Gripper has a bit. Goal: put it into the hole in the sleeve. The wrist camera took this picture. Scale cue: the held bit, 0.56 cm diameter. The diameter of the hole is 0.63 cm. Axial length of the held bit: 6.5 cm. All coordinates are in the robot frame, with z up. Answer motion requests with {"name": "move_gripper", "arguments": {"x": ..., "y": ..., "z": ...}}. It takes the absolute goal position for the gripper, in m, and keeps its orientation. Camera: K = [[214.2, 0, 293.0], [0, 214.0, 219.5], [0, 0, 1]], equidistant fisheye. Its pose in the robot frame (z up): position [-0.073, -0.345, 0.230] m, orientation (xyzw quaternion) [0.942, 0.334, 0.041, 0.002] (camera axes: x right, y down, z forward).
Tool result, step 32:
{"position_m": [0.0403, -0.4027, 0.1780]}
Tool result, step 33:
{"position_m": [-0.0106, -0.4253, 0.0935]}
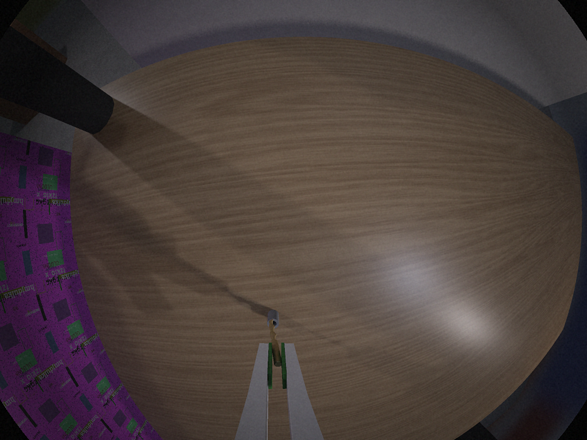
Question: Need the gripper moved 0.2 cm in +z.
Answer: {"name": "move_gripper", "arguments": {"x": -0.0106, "y": -0.4253, "z": 0.0955}}
